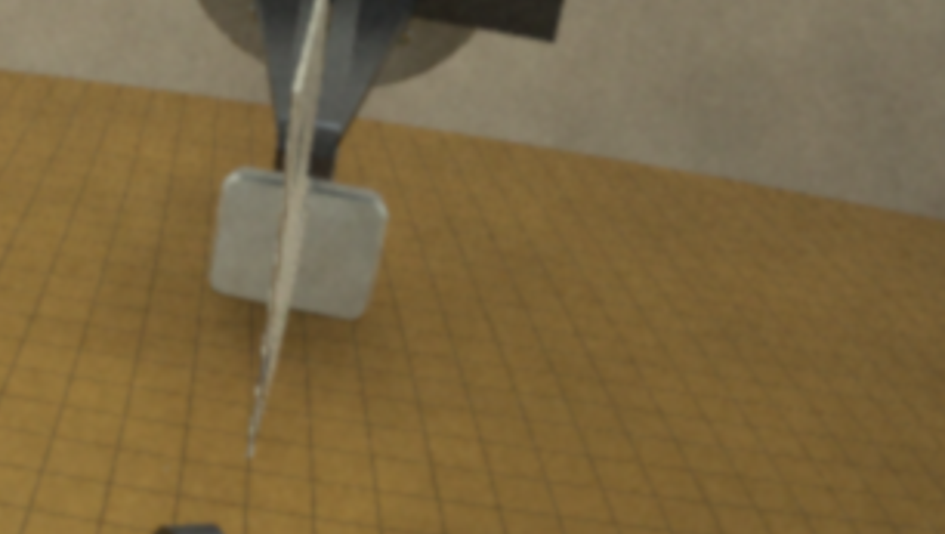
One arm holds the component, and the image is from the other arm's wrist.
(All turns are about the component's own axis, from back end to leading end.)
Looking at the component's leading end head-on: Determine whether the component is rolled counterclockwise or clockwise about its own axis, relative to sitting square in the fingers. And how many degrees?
Counterclockwise, 3°
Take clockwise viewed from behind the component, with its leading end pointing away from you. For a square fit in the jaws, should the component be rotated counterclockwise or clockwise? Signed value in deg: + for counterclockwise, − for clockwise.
3
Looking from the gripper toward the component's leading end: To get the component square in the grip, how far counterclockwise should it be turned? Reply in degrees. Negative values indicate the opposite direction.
3
